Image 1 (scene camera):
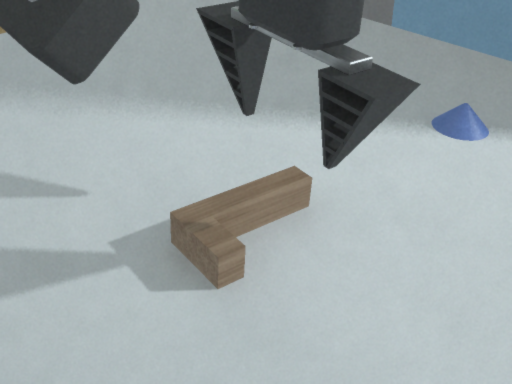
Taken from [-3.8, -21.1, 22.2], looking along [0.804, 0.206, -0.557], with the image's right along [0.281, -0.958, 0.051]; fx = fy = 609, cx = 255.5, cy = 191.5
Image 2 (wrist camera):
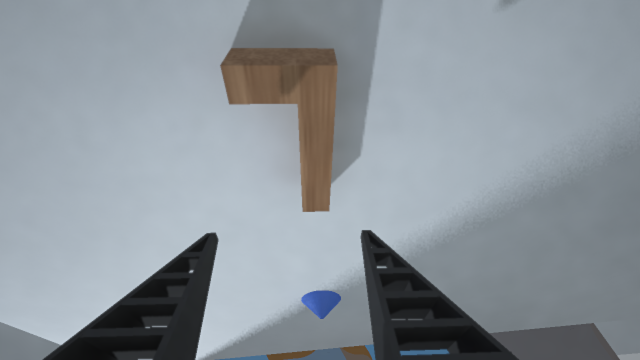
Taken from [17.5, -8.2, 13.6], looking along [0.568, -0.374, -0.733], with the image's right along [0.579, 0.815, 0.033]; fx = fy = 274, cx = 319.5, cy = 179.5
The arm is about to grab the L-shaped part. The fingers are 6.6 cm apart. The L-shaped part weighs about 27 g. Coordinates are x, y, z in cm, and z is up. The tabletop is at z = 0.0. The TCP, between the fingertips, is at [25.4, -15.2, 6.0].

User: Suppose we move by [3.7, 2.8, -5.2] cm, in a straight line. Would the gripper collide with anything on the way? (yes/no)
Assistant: yes
